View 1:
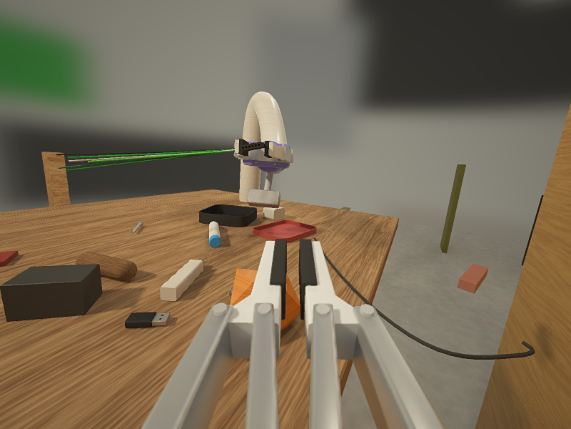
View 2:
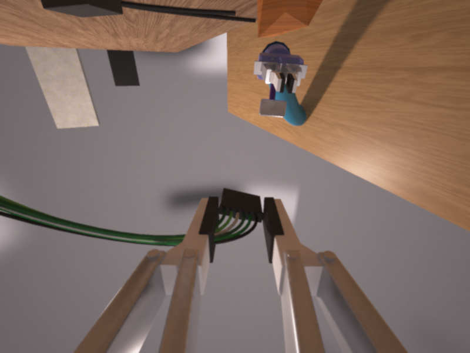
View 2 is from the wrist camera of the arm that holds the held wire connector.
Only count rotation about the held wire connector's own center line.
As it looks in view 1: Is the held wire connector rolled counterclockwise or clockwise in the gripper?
counterclockwise
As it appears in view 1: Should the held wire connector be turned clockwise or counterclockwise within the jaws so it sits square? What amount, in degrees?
14° clockwise
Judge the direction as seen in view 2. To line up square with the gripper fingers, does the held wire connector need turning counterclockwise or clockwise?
counterclockwise
